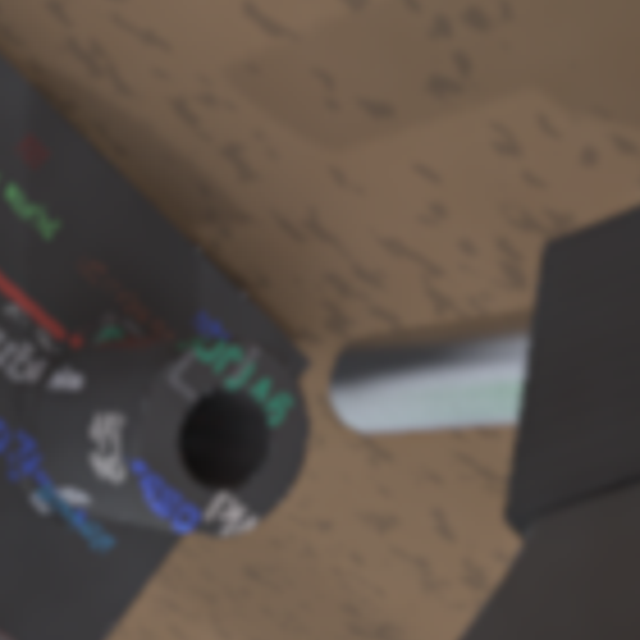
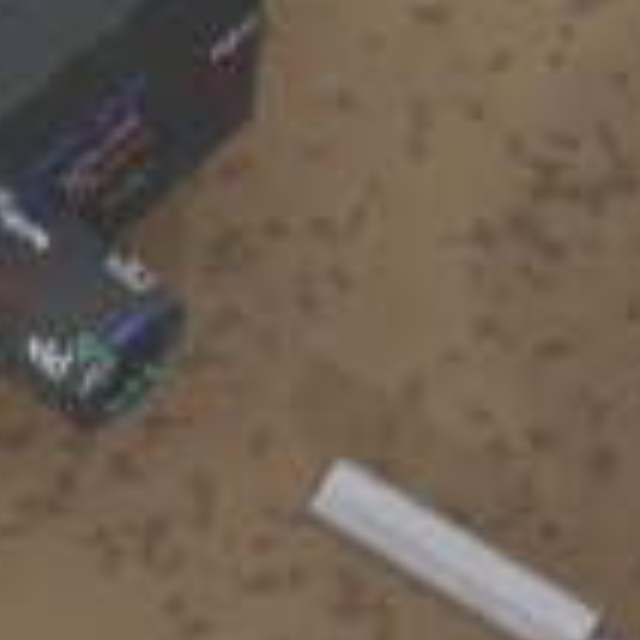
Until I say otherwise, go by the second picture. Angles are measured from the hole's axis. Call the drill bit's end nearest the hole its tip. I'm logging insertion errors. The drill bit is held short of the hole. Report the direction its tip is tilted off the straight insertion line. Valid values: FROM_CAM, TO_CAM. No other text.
TO_CAM
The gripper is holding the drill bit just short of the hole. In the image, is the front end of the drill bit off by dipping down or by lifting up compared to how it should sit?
down
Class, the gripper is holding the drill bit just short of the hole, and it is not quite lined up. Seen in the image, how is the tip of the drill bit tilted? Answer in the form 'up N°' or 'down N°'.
down 7°
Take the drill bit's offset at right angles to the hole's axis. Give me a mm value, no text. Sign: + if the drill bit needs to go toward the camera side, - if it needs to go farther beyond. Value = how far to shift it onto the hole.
6.3
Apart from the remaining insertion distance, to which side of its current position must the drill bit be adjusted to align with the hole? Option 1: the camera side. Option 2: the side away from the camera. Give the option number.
1
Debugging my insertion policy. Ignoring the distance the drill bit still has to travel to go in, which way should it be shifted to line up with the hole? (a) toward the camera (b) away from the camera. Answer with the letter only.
a
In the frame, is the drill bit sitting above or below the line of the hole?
Above
